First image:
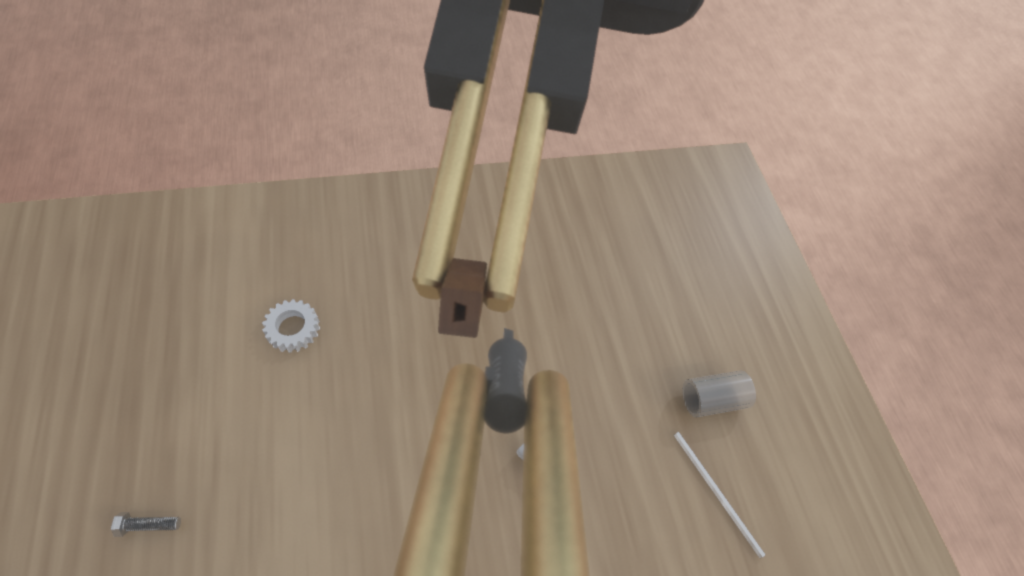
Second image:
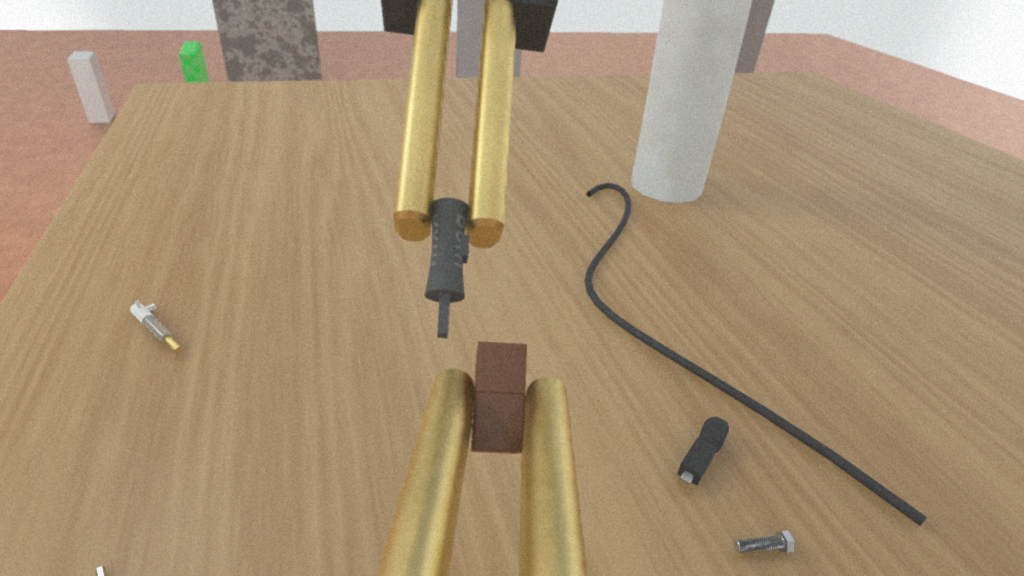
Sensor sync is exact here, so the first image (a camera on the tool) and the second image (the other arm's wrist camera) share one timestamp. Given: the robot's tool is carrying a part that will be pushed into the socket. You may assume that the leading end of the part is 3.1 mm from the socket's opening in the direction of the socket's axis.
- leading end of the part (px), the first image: (508, 336)
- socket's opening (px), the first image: (459, 313)
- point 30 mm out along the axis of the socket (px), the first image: (445, 368)
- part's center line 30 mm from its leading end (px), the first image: (506, 400)
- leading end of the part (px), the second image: (442, 335)
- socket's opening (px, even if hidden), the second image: (500, 348)
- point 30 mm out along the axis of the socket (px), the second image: (506, 233)
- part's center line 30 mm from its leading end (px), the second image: (448, 225)
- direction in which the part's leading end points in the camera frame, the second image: [-0.02, 0.95, -0.32]
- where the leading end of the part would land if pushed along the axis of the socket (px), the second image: (441, 348)
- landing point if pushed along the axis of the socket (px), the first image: (508, 331)

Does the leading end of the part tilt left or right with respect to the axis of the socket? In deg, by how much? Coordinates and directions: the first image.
left, 1°

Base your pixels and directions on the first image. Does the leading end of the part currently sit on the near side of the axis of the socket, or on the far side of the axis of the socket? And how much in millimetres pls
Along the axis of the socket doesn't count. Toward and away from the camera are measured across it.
far side, 3.4 mm

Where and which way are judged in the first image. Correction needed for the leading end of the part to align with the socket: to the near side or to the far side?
near side

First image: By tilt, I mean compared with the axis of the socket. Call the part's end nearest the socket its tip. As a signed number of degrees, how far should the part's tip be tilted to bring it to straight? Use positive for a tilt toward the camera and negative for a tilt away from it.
-2°

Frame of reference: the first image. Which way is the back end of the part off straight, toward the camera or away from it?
Away from the camera, by 2°.
